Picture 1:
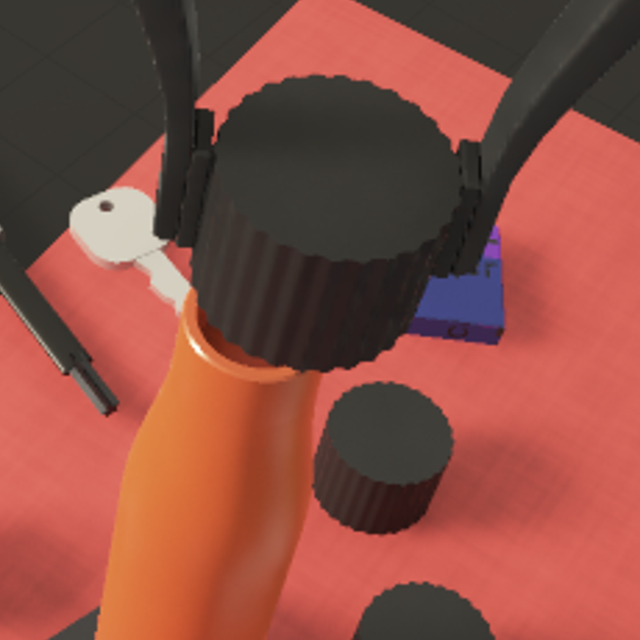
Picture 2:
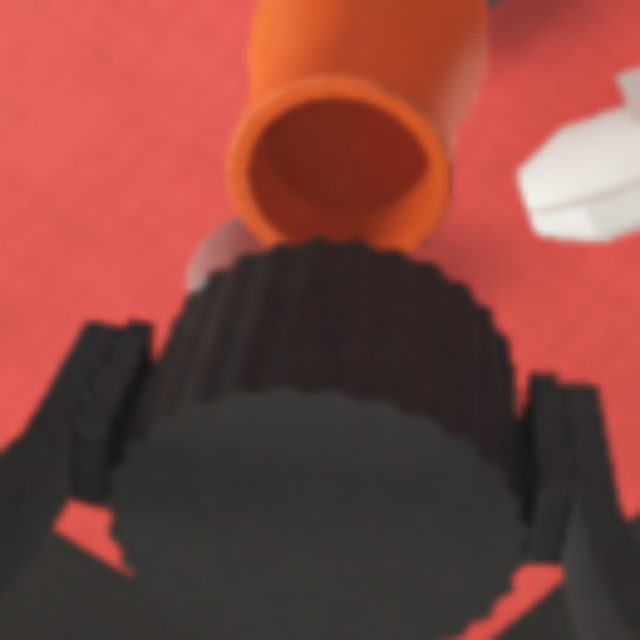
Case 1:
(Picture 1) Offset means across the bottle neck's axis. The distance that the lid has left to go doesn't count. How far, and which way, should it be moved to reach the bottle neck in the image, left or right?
4.4 mm left
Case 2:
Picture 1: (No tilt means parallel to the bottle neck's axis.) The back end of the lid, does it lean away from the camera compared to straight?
No
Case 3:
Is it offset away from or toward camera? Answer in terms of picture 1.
Toward
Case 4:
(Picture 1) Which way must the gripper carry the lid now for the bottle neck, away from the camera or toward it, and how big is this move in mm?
Away from the camera, 9.4 mm.
